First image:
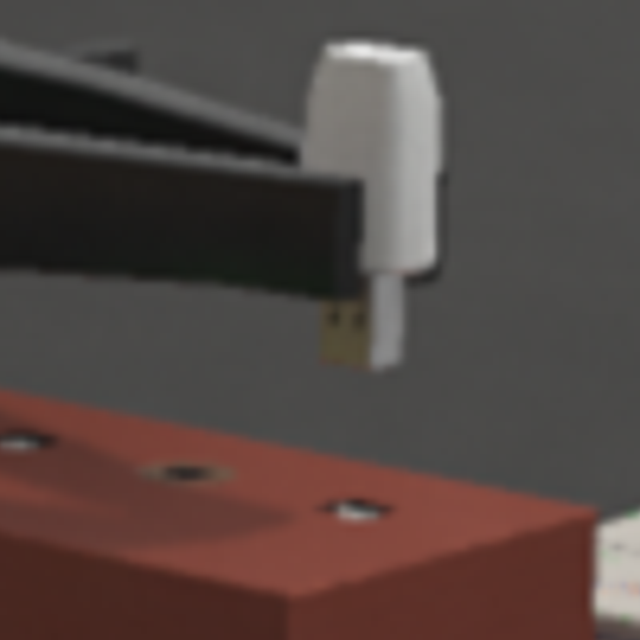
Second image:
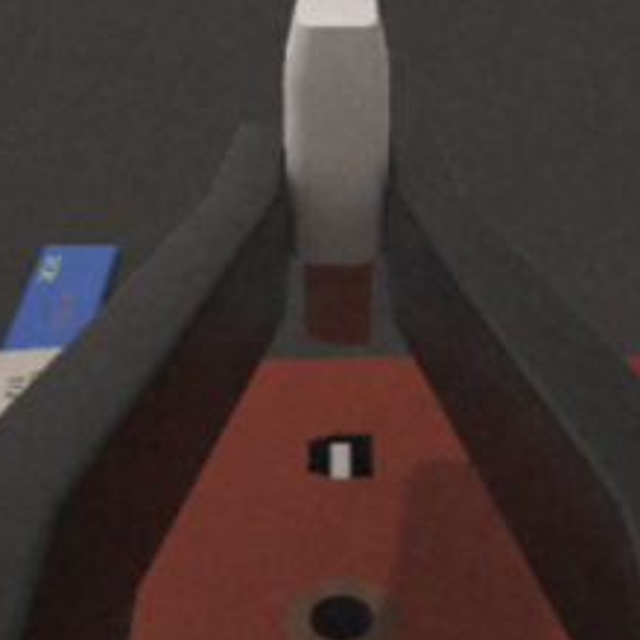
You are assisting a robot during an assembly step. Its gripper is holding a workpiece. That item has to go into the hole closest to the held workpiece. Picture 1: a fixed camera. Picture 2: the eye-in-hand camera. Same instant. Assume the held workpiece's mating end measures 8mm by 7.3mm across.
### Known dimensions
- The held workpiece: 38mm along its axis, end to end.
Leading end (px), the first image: [363, 361]
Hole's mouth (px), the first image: [357, 508]
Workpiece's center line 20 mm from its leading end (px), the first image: [369, 198]
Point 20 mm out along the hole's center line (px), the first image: [363, 346]
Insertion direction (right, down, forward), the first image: [-0.03, 0.99, 0.16]
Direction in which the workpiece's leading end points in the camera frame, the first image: [-0.03, 0.99, 0.16]
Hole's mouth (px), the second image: [340, 455]
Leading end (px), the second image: [337, 326]
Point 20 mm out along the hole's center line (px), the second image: [339, 312]
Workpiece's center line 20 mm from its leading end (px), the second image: [337, 166]
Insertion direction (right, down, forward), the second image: [0.00, 0.89, 0.46]
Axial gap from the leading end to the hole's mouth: 18 mm
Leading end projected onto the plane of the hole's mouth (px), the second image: [338, 455]
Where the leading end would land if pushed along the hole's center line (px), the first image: [358, 508]

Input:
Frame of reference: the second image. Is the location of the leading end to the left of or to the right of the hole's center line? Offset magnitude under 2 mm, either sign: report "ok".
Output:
ok

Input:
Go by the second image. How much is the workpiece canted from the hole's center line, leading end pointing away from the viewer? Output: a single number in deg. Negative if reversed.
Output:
0.0

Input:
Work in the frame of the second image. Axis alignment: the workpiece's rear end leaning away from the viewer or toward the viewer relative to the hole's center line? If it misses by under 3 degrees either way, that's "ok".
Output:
ok
